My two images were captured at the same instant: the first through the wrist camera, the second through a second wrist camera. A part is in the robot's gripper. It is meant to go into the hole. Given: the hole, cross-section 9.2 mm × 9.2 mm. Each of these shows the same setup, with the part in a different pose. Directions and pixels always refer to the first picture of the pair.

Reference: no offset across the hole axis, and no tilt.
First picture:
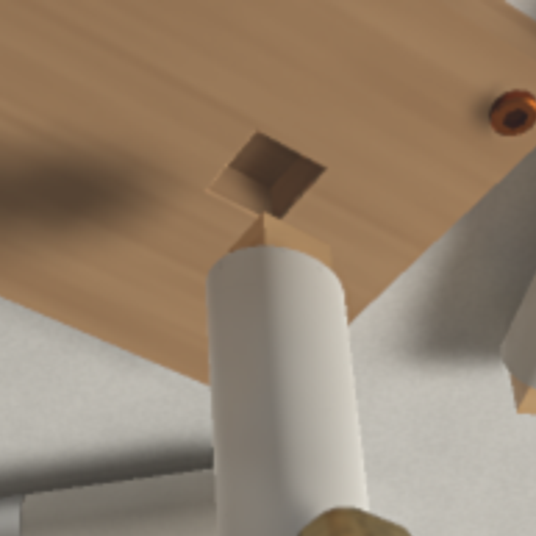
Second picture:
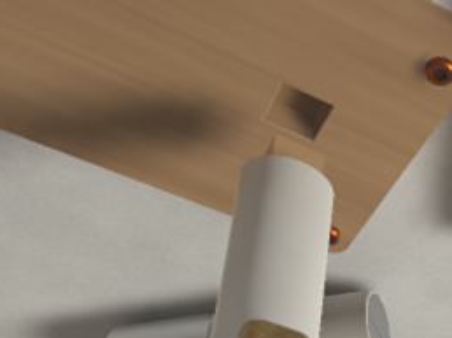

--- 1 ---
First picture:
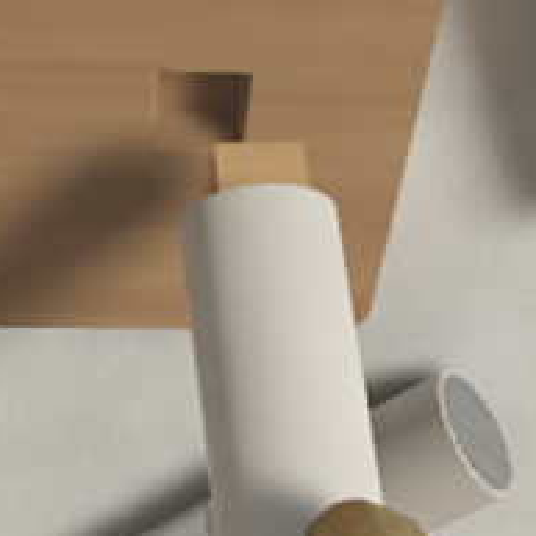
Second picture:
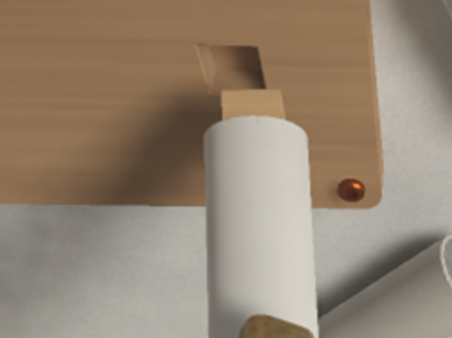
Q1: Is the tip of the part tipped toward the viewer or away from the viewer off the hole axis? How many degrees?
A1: 16 degrees toward

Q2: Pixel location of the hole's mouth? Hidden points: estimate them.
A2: (200, 113)

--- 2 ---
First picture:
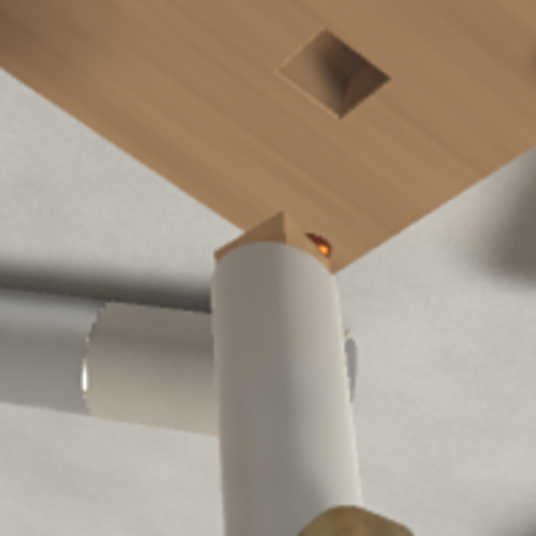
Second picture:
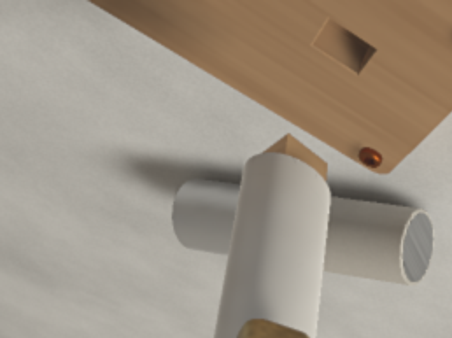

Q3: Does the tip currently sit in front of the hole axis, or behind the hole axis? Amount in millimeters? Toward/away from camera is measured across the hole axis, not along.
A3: 0 mm

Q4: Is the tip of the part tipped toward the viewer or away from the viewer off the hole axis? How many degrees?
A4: 13 degrees away

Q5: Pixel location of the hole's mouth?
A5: (331, 75)

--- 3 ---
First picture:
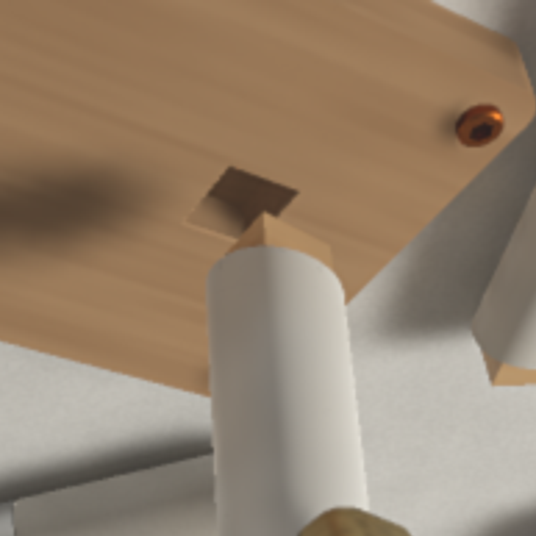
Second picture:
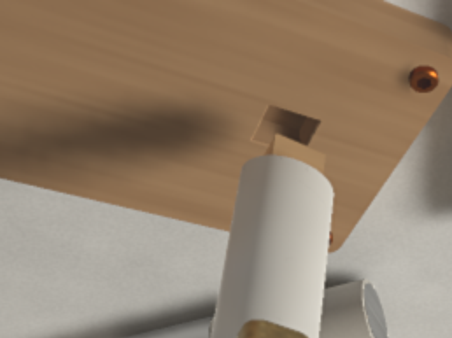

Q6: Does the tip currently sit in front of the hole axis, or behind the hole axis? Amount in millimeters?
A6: 4 mm in front

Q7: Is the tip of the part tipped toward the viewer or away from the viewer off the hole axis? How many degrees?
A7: 6 degrees away

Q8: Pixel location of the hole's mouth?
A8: (239, 208)

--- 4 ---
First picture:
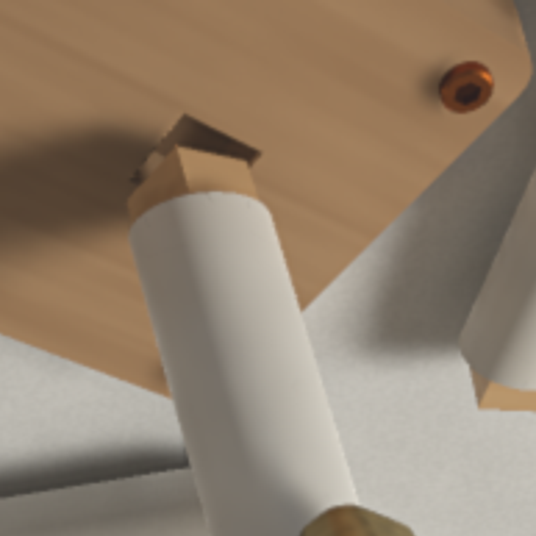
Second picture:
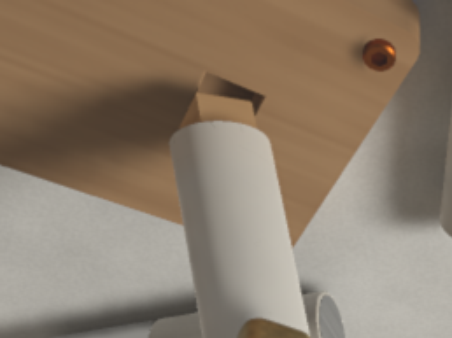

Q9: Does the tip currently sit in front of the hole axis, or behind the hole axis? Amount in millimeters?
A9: 1 mm in front

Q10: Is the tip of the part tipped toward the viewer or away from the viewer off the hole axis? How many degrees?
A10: 15 degrees toward

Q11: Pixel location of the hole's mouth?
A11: (195, 166)

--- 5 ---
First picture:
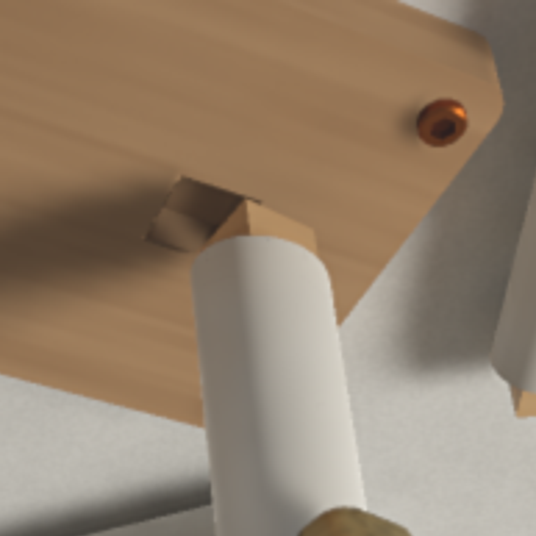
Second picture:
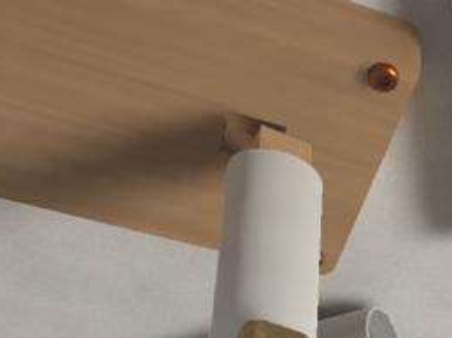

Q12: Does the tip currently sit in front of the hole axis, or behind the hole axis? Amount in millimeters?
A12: 2 mm in front

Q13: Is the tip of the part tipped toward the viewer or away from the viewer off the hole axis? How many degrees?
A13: 3 degrees toward

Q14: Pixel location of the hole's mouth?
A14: (201, 221)
